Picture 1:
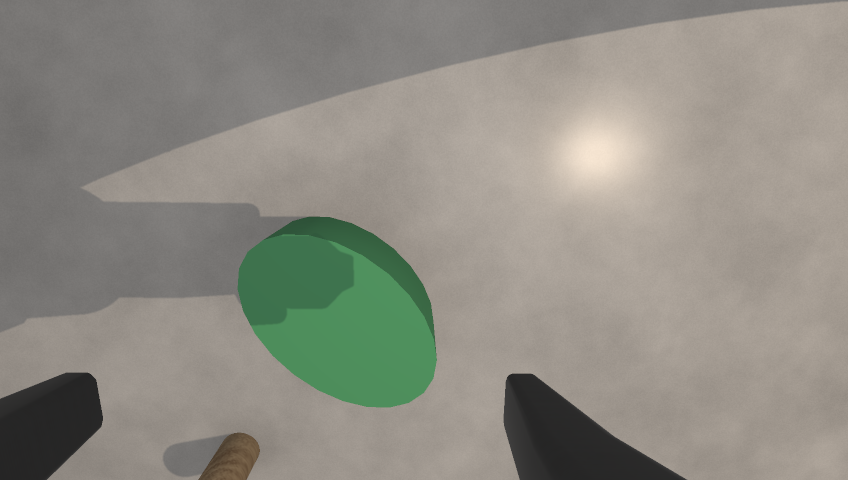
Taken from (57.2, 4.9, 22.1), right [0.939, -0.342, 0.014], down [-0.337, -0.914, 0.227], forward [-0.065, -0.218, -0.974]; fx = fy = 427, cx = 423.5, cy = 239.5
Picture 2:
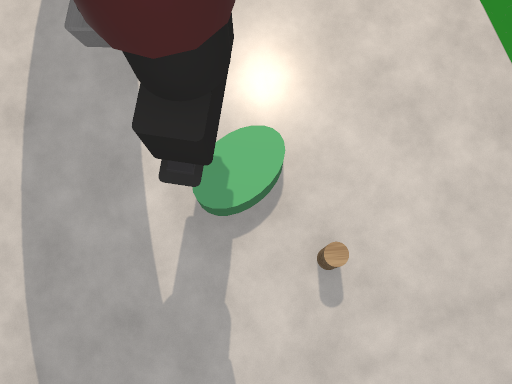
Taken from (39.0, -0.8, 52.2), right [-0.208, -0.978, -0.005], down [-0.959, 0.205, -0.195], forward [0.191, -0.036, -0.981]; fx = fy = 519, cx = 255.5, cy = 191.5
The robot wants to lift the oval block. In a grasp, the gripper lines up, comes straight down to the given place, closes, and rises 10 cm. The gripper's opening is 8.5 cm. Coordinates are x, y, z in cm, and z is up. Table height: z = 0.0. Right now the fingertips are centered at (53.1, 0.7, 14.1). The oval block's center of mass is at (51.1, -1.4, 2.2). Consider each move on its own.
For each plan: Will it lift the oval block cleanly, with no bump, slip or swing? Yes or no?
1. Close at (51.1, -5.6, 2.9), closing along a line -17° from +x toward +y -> No
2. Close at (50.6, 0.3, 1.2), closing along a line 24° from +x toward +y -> Yes
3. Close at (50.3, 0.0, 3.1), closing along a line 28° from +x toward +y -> Yes
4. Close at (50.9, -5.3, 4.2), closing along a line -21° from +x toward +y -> No
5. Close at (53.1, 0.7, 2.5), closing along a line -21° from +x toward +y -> No
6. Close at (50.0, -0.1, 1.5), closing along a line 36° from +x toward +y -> Yes
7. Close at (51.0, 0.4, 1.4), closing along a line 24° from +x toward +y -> Yes
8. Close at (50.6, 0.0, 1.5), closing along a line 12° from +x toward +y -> Yes
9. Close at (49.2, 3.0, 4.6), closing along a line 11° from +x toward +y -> No
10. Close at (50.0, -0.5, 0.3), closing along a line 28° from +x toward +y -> Yes
